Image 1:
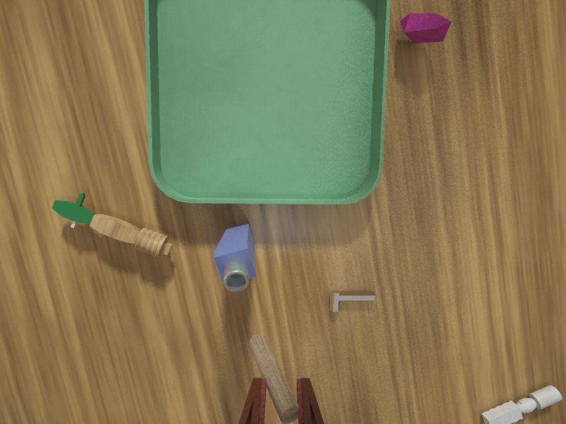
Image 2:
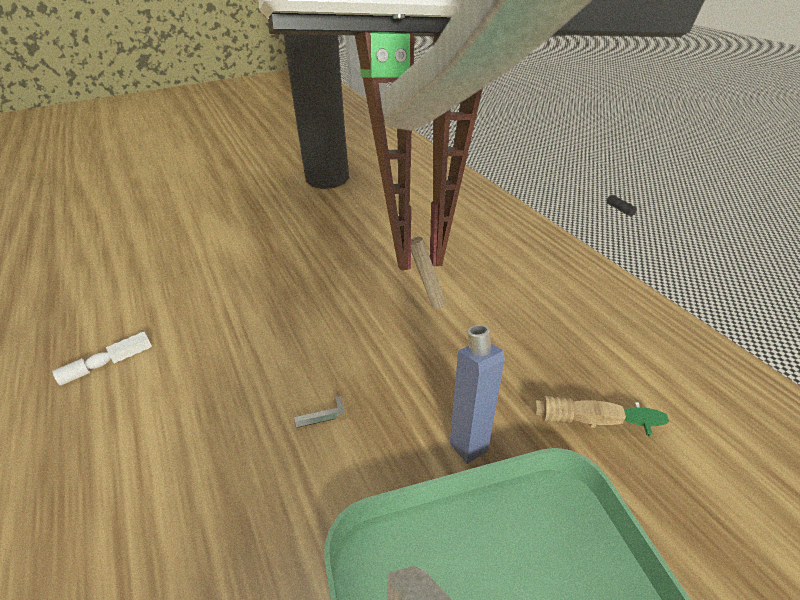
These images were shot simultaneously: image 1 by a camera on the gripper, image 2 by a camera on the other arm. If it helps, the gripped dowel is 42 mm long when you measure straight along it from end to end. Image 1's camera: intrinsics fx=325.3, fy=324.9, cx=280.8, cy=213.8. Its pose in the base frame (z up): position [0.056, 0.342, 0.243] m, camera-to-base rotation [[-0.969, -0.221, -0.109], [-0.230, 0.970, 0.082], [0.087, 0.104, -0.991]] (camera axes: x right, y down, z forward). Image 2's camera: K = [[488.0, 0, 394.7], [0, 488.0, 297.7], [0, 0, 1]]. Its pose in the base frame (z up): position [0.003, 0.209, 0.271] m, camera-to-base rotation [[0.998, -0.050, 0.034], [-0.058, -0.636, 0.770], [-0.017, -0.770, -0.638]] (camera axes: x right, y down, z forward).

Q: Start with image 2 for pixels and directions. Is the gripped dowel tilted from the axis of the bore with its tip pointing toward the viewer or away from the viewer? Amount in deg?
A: Away, 7.7°
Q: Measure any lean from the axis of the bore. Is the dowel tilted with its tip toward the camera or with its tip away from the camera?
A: It's tilted 7.7° with its tip away from the camera.
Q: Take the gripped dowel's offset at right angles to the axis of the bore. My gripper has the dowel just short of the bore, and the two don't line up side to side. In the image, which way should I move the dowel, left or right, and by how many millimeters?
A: Right, 19.0 mm
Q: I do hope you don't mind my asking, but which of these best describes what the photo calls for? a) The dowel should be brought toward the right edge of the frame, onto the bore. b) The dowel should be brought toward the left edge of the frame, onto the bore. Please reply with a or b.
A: a
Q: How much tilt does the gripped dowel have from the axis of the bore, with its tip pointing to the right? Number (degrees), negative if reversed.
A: 10.1
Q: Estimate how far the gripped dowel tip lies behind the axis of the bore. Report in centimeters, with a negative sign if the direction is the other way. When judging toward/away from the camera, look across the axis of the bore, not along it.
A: 2.74
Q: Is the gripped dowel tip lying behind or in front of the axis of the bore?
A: Behind
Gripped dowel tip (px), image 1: [257, 341]
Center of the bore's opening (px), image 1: [236, 281]
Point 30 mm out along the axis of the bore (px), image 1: [238, 328]
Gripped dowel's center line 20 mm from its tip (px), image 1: [270, 371]
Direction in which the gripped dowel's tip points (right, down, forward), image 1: [-0.36, -0.30, 0.88]
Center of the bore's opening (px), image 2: [478, 330]
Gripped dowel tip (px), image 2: [439, 304]
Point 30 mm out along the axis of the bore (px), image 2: [472, 276]
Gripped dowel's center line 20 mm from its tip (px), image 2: [428, 275]
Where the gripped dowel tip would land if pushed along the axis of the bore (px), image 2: [440, 310]
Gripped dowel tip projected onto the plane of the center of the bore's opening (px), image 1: [256, 335]
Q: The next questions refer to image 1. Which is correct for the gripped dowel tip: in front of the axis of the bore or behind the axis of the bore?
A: Behind
